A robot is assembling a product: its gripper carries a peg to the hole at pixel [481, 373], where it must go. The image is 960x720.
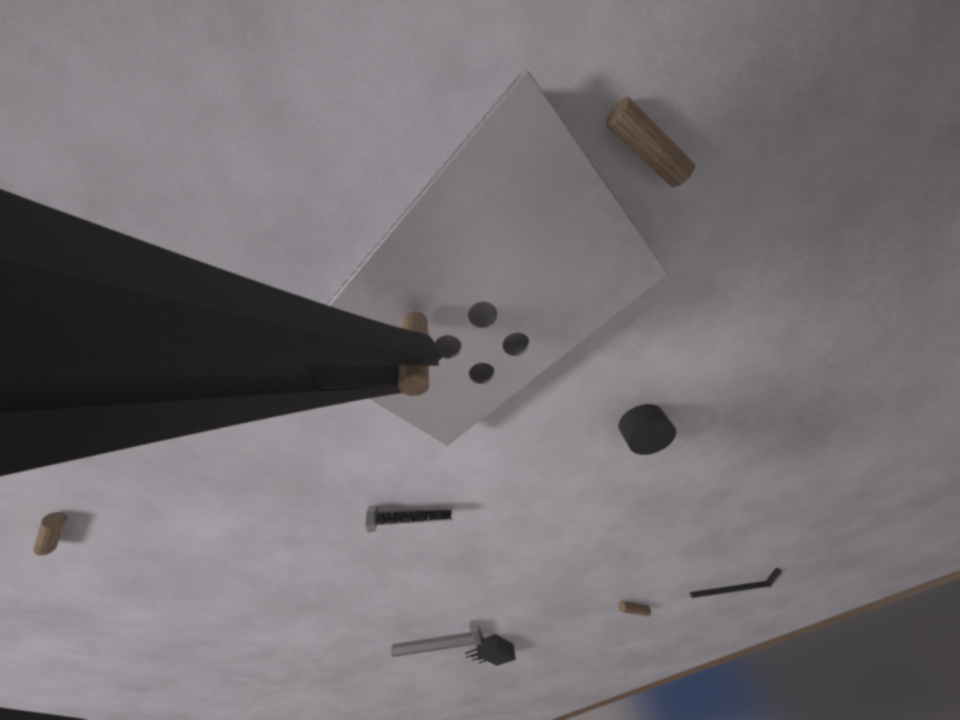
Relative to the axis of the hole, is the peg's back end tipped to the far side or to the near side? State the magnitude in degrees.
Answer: far side, 7.6 deg

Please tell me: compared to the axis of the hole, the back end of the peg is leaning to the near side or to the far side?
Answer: far side

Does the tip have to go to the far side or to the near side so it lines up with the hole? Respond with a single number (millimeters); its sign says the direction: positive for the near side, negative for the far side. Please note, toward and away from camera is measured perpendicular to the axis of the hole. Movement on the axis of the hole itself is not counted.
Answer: -27.8

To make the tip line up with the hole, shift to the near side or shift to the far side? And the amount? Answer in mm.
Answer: far side, 27.8 mm
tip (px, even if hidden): (415, 321)
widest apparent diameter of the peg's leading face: 22 px
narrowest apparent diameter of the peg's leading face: 18 px
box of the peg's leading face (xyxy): [404, 312, 426, 330]
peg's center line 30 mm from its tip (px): (414, 380)
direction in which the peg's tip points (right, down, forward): [-0.12, -0.66, 0.74]
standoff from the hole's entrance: 4.6 mm
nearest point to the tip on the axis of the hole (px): (482, 380)
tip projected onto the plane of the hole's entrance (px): (416, 315)
